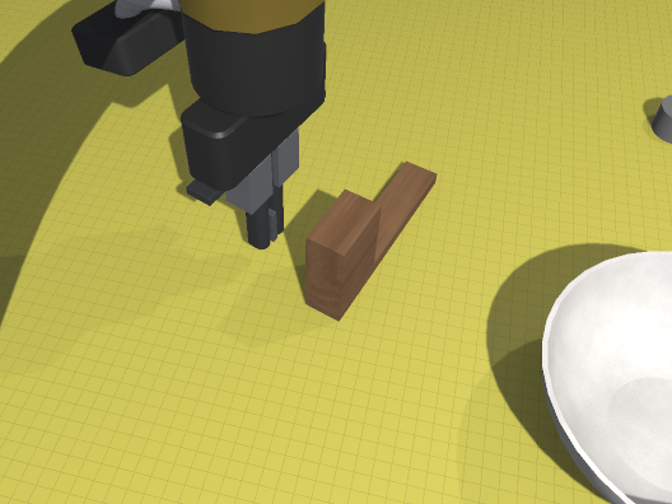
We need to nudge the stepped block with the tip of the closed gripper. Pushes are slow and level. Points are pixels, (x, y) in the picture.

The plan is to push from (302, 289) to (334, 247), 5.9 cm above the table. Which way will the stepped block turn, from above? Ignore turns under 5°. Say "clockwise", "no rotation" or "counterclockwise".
no rotation
